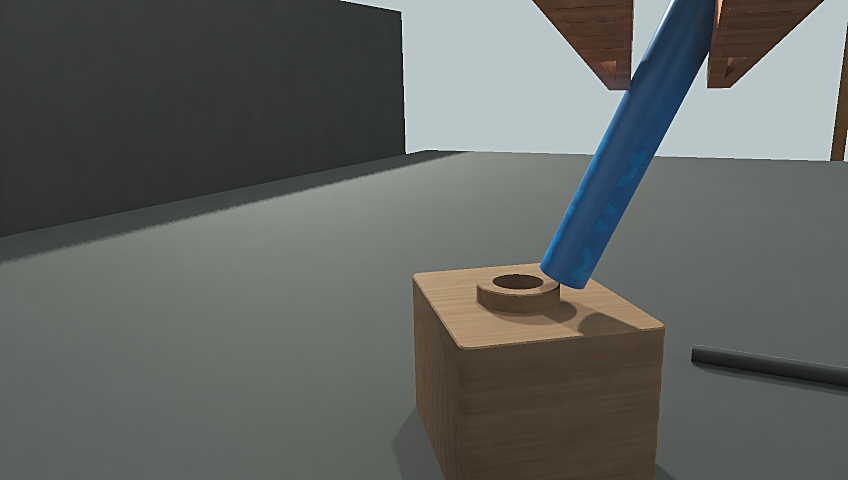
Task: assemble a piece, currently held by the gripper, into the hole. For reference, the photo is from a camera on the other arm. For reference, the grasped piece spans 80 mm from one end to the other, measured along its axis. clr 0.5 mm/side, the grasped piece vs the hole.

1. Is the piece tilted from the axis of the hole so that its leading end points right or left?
left
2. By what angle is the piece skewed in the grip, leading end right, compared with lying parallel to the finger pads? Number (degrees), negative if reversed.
-24
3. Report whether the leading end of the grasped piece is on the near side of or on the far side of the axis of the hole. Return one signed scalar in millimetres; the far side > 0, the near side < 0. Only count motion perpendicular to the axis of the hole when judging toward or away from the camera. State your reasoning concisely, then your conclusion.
Leading end at (562, 276), hole at (518, 281)
Gap along the axis ≈ 2.8 mm
Pushed straight in, it lands at (561, 286)
Its miss has a component of 3.2 px to the near side
Scale that way ≈ 1.09 px/mm
Offset = 3.2 / 1.09 = 2.9 mm
=> -2.9
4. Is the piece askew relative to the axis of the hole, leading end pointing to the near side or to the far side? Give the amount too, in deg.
far side, 3°
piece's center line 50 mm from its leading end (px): (650, 103)
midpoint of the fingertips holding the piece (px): (668, 82)
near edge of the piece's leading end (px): (562, 284)
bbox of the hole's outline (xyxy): [492, 274, 543, 289]
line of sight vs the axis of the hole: 73°
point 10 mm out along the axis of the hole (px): (518, 247)
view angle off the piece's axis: 73°
